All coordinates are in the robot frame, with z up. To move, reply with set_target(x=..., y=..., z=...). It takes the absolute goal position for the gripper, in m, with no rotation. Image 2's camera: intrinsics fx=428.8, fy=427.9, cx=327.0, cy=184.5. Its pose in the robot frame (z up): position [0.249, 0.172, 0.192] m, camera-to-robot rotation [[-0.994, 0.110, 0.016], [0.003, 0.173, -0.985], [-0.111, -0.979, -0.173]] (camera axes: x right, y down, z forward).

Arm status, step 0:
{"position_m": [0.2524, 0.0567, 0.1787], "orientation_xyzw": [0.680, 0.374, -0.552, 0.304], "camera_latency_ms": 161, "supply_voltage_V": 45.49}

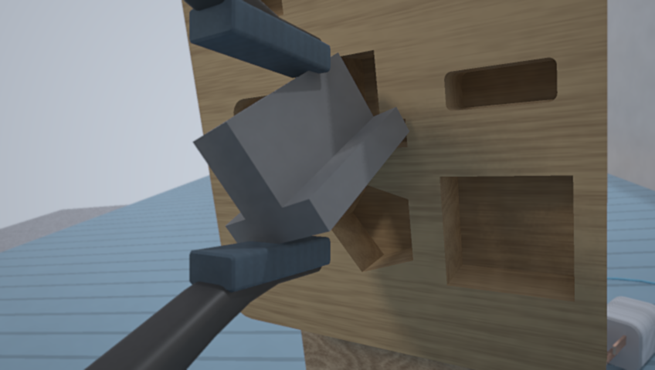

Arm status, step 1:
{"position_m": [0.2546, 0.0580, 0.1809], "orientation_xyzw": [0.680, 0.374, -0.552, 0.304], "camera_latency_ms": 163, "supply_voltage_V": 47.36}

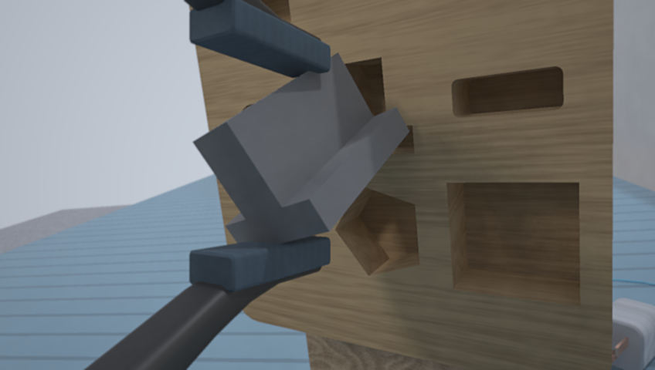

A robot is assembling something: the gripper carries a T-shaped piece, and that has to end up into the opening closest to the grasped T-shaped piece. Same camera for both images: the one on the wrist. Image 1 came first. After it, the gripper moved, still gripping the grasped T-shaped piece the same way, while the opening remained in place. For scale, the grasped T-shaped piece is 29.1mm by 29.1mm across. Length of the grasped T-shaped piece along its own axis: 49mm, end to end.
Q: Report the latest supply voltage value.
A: 47.36 V
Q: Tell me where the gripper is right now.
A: [0.2546, 0.0580, 0.1809]
